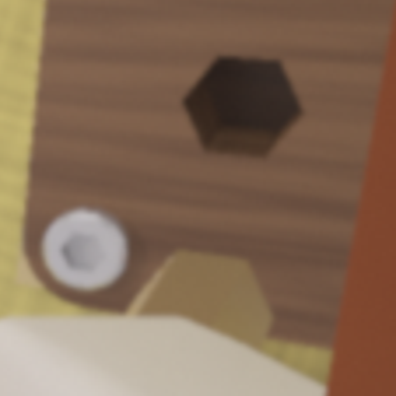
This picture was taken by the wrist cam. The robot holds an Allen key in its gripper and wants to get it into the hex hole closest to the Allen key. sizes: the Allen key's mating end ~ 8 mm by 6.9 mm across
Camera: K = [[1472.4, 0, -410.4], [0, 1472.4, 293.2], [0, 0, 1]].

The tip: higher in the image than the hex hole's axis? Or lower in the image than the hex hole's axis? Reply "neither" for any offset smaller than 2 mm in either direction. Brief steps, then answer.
Tip at (205, 304), hex hole at (241, 107)
Gap along the axis ≈ 26.2 mm
Pushed straight in, it lands at (261, 199)
Its miss has a component of 89.1 px down in the image
Scale that way ≈ 12.82 px/mm
Offset = 89.1 / 12.82 = 7.0 mm
=> Lower
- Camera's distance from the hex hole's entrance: 12.4 cm
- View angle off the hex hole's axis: 14 deg
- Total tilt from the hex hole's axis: 0 deg
